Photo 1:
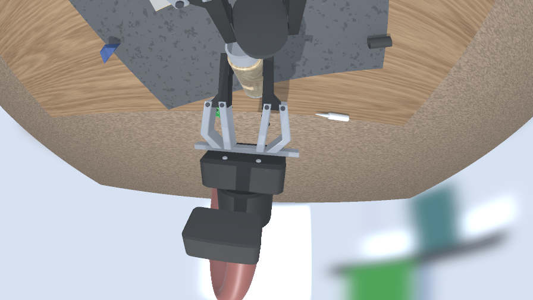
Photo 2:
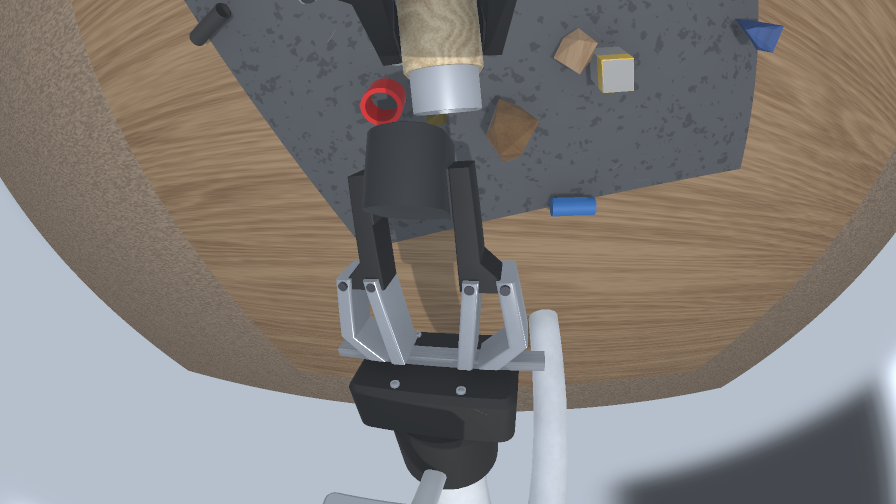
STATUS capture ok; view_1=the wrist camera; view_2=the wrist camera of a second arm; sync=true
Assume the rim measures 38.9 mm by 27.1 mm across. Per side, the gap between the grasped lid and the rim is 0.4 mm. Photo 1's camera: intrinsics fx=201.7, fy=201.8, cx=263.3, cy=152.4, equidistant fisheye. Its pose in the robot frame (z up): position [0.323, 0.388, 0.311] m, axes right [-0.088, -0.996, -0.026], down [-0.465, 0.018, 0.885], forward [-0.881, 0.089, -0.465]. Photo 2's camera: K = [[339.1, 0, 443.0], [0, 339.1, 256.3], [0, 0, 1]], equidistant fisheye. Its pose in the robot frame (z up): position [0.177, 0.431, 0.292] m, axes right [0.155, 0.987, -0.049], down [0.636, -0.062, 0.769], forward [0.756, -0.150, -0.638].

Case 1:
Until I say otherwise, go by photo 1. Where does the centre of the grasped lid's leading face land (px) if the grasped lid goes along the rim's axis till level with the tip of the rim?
(261,38)
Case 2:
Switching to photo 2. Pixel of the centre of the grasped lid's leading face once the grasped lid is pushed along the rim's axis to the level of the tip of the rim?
(410,115)
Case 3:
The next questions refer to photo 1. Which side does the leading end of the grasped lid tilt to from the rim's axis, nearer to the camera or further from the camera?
Further
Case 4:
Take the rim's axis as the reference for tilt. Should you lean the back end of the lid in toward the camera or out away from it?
away
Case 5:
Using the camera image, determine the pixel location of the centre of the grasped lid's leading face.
(260,31)
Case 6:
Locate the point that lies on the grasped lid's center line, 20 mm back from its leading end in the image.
(260,25)
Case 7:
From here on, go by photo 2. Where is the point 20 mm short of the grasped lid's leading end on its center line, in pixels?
(410,187)
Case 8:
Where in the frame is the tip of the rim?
(447,111)
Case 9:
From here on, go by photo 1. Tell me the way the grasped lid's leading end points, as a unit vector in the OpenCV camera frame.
[-0.01, -0.38, 0.92]
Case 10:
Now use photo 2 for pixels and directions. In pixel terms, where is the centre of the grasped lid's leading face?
(412,141)
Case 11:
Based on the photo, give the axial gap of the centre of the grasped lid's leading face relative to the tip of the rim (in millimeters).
11.0
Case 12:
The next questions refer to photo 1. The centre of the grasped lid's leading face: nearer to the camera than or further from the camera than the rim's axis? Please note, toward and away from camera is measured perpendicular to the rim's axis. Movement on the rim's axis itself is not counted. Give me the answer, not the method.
Nearer
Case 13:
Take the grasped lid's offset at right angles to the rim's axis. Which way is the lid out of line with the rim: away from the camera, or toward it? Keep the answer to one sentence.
It is out of line toward the camera.
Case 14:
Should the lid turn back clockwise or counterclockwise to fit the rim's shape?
clockwise
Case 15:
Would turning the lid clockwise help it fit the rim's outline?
Yes.
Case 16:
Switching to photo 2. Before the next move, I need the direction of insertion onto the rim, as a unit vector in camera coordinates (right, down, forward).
[-0.09, -0.92, -0.37]
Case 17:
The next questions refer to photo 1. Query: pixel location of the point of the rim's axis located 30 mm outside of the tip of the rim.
(235,17)
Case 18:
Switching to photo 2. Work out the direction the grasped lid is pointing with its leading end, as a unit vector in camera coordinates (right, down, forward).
[0.03, -1.00, 0.00]
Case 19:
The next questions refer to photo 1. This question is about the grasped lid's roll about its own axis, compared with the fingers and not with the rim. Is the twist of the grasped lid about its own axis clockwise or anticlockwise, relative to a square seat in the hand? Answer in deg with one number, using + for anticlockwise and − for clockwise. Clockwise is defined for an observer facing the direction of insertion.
0
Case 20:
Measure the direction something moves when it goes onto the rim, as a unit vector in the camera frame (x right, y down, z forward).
[0.07, 0.00, 1.00]
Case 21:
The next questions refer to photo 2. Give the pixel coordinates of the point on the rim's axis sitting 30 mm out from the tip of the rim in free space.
(454,181)
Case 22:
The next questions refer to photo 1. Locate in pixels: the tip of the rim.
(242,38)
